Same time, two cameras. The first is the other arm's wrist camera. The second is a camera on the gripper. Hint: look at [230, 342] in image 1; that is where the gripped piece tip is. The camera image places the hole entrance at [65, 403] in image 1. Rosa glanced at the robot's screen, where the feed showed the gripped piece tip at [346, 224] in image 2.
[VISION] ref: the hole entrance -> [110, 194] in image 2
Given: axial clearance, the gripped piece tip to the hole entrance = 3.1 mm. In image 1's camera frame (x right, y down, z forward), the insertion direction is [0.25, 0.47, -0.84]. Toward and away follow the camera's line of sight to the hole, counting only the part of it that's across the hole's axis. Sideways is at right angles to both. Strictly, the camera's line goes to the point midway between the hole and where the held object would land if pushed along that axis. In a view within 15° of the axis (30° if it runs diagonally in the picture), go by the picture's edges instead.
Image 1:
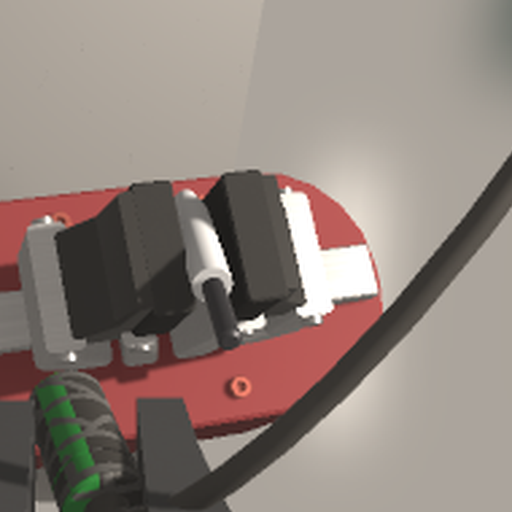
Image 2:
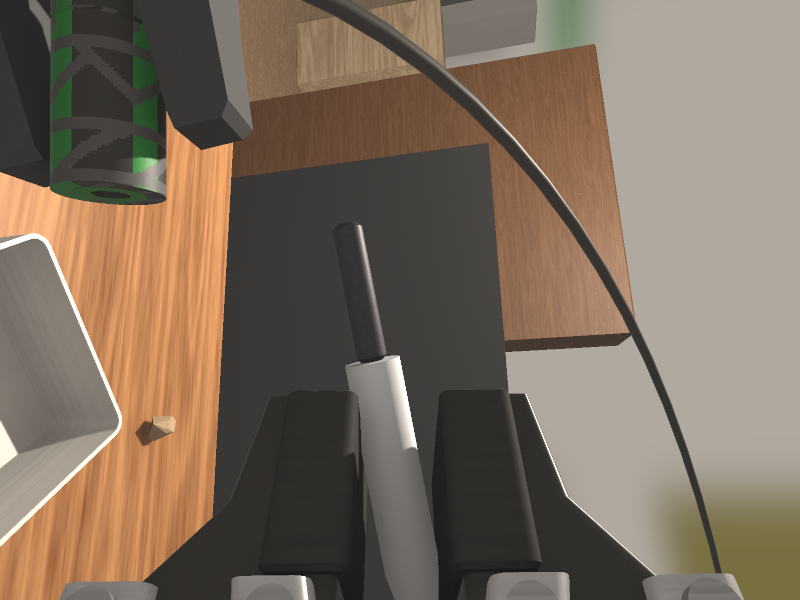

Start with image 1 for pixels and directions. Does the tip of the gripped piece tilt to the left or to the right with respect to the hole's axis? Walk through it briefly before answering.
Tip at [230, 342]
50 mm back along its center line: [186, 204]
If it were straight, that would be at [142, 208]
The difference has a component of 41.9 px to the right
At about 5.01 px/mm, that's 41.9 / 5.01 = 8.4 mm
Its rear end leans asin(8.4 / 50) = 10° that way, so its tip points to the left
=> Left
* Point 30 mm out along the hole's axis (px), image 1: [28, 305]
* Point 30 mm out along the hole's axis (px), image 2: [110, 445]
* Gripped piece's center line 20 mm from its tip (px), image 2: [375, 376]
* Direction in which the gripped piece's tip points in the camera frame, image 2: [-0.19, -0.98, 0.02]
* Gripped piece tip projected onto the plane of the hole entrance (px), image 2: [345, 200]
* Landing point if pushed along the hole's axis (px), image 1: [237, 352]
